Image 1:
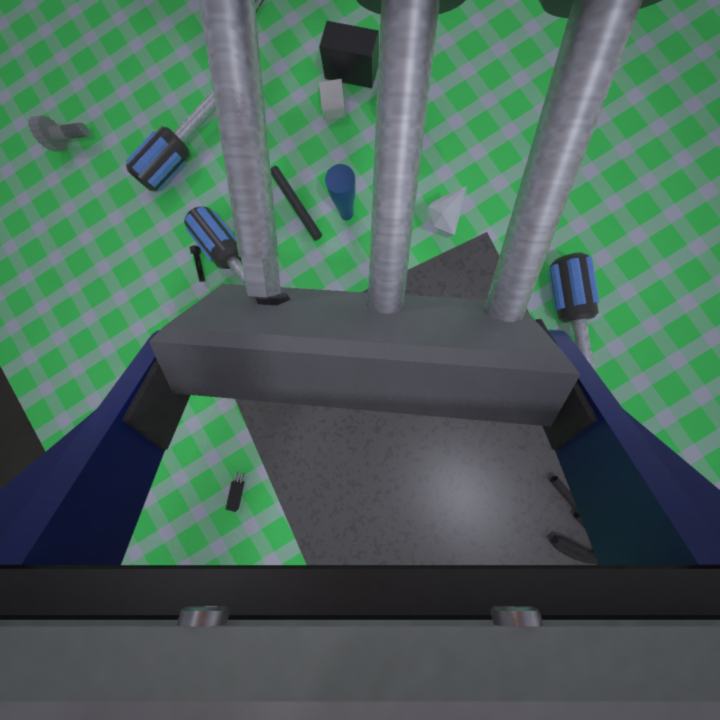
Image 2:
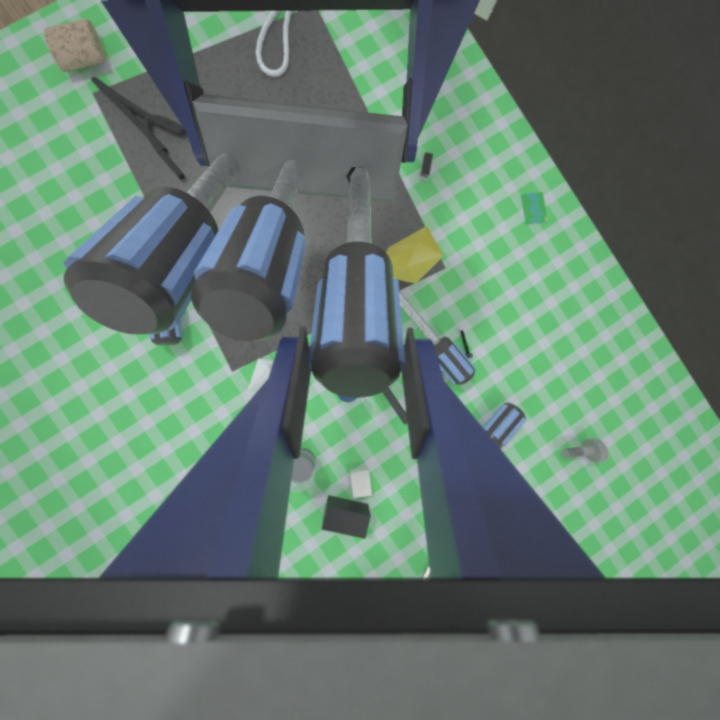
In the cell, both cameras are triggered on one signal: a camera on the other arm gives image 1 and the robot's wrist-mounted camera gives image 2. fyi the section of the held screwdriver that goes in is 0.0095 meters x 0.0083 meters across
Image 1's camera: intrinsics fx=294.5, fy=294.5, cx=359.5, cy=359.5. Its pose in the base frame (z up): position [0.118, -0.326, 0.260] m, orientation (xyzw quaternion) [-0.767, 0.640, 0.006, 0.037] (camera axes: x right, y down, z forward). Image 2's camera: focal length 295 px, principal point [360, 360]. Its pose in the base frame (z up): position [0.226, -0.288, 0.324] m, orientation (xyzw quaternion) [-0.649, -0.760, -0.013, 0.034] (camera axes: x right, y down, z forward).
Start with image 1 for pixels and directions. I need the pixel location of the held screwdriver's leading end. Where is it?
[263, 294]
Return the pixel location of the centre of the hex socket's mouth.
[273, 298]
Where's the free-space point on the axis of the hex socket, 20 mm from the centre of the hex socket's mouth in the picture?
[261, 218]
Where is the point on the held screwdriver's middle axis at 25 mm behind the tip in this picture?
[250, 186]
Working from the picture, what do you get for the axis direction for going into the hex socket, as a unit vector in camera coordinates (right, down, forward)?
[-0.03, 0.82, 0.57]
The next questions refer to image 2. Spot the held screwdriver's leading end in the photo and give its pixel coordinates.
[360, 176]
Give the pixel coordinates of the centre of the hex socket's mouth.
[356, 177]
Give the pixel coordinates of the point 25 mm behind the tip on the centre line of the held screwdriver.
[359, 204]
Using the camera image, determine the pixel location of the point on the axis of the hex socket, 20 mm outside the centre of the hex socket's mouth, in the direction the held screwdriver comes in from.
[355, 195]
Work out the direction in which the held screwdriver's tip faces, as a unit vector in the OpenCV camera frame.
[0.01, -0.84, 0.55]
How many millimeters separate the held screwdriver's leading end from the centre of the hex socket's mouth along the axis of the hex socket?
1.5 mm
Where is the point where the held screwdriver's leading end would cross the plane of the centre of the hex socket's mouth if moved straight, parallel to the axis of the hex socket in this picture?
[360, 175]
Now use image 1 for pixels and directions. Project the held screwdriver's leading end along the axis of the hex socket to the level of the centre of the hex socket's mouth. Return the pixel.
[264, 299]
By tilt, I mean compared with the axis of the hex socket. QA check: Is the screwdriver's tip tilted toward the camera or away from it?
The tip is tilted 5° toward the camera.
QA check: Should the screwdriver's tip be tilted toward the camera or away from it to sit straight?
The tip should be tilted 5° away from the camera.
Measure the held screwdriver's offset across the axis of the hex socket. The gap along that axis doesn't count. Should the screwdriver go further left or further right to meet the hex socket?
right
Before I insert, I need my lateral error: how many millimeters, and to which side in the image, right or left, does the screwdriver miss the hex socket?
2.2 mm, left
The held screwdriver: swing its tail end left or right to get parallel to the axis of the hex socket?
left
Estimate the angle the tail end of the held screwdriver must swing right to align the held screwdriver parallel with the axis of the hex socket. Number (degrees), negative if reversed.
-2
